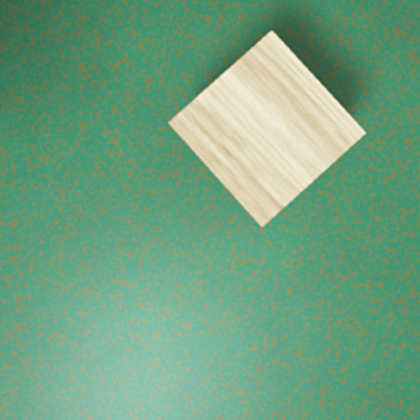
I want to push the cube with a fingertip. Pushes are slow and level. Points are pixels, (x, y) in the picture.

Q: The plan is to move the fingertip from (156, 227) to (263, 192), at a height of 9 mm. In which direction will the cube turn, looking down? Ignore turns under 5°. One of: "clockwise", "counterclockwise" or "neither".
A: counterclockwise
